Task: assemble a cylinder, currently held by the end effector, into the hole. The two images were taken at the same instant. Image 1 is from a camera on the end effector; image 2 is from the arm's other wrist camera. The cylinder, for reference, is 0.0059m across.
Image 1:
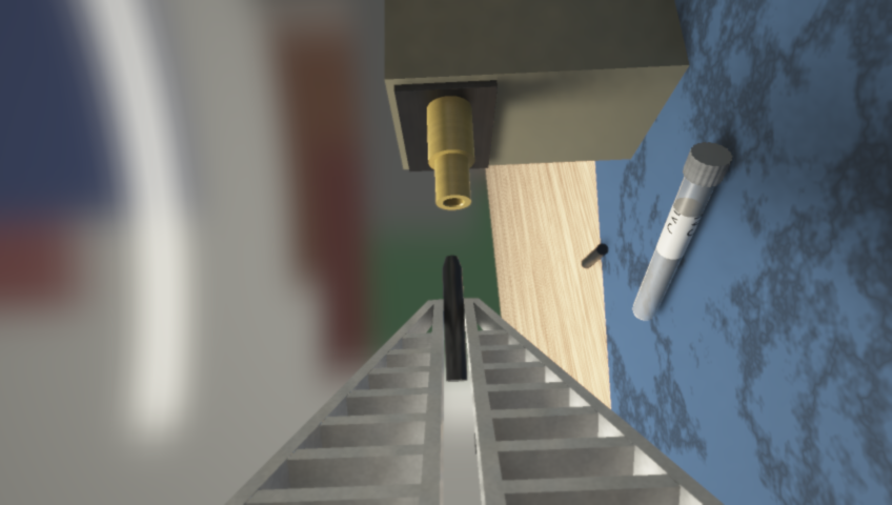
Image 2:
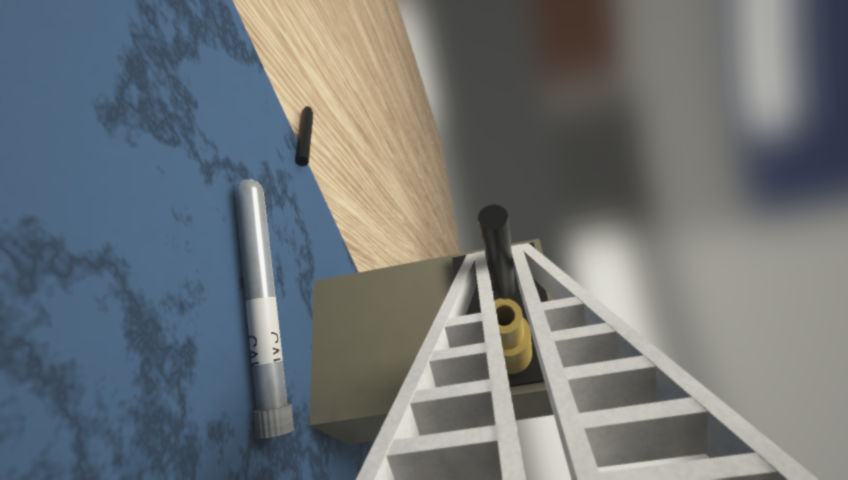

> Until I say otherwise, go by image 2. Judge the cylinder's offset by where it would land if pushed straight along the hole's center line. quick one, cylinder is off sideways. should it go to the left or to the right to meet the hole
to the left
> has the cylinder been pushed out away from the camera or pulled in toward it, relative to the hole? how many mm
pulled in toward the camera, 1.5 mm
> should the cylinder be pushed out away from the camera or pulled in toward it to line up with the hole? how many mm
pushed out away from the camera, 1.5 mm
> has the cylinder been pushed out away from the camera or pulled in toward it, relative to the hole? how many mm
pulled in toward the camera, 1.5 mm
